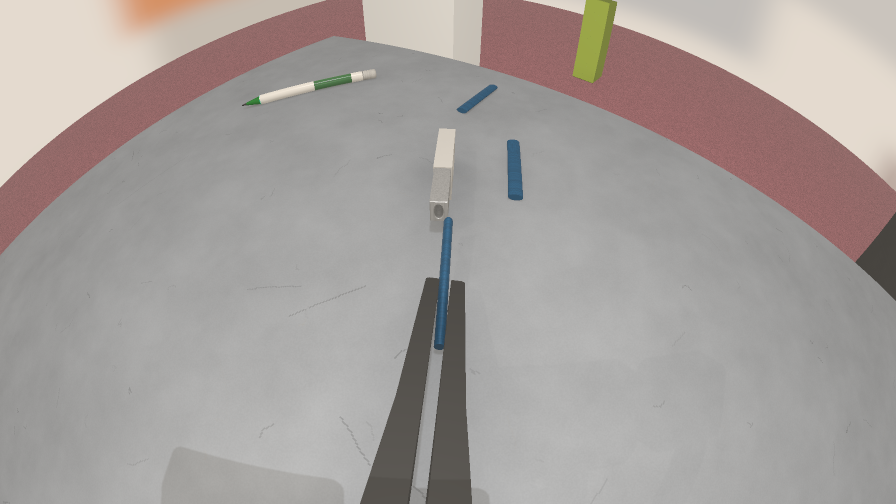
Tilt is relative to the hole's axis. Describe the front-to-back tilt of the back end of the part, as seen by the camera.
Leaning away from the camera

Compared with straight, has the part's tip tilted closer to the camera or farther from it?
Closer to the camera.

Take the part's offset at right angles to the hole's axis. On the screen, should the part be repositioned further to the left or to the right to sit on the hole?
It should be repositioned further to the left.
